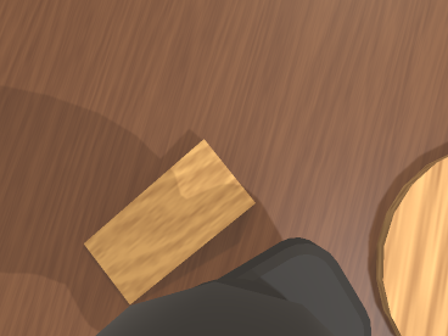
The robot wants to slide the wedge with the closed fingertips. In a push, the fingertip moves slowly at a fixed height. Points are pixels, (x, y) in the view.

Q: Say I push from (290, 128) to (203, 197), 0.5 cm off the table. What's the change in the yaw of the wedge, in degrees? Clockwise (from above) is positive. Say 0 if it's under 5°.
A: 0

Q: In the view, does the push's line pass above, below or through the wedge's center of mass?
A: Through it

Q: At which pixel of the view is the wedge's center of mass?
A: (184, 210)

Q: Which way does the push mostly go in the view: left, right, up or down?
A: left
